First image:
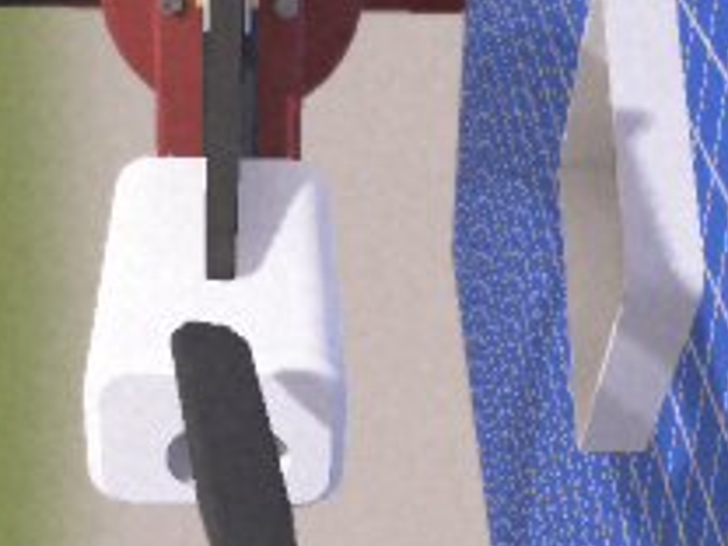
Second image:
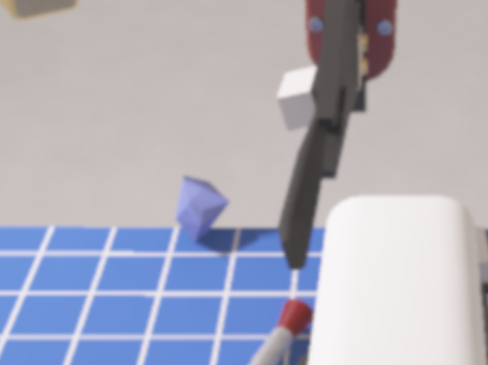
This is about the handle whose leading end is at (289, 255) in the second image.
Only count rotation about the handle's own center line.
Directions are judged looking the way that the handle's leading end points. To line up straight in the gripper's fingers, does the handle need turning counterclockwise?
Yes
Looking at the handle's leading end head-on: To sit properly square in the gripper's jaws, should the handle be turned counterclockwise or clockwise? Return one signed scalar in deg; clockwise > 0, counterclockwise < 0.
15
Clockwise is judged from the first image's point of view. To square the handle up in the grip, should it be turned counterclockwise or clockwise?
Counterclockwise
